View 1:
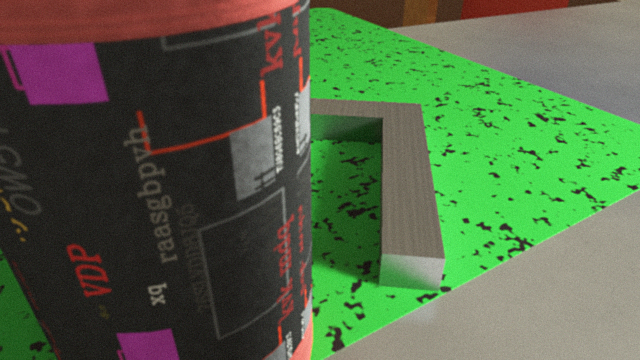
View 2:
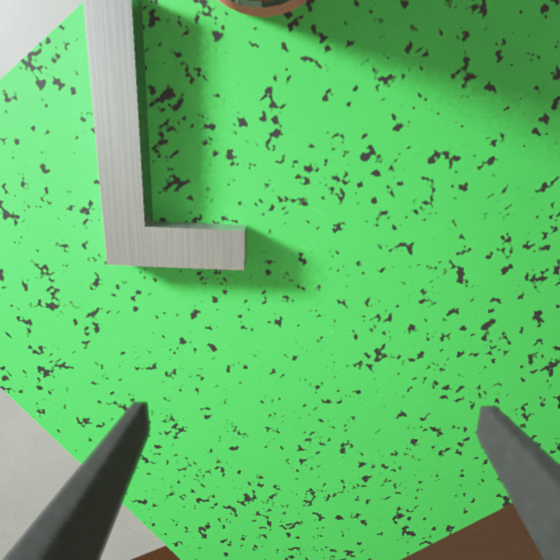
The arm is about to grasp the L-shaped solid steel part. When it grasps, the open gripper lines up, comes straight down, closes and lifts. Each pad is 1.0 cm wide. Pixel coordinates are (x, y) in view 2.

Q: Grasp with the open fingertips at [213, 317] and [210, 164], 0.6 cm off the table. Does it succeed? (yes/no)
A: yes
